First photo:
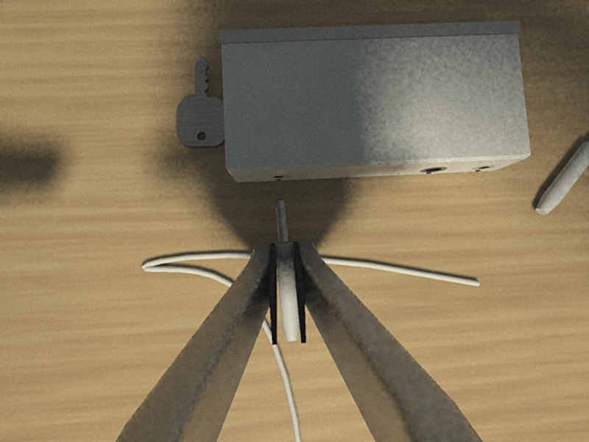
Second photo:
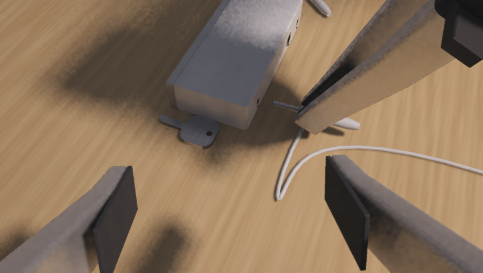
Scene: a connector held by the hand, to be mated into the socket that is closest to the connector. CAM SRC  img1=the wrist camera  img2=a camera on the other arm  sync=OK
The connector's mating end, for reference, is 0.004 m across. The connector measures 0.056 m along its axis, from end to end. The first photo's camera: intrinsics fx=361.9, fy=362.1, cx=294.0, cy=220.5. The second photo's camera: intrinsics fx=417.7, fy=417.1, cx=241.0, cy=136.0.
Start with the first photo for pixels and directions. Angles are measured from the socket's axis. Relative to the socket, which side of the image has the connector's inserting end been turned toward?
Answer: Left
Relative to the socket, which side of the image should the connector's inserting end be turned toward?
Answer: Right
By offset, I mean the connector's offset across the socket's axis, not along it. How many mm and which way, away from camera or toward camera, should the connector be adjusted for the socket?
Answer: 1.9 mm away from the camera.
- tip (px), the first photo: (279, 199)
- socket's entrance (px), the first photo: (278, 176)
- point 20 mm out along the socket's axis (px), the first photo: (280, 224)
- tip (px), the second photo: (272, 103)
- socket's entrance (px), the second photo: (258, 101)
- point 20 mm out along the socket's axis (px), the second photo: (287, 109)
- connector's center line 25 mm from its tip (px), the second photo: (310, 113)
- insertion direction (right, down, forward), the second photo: [-0.93, -0.30, 0.21]
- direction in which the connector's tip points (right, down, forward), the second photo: [-0.94, -0.27, 0.19]
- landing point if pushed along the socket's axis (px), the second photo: (258, 99)
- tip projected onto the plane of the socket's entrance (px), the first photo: (278, 175)
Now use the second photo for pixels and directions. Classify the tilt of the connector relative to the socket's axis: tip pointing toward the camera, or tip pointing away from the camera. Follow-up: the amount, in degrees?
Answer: toward, 1 deg
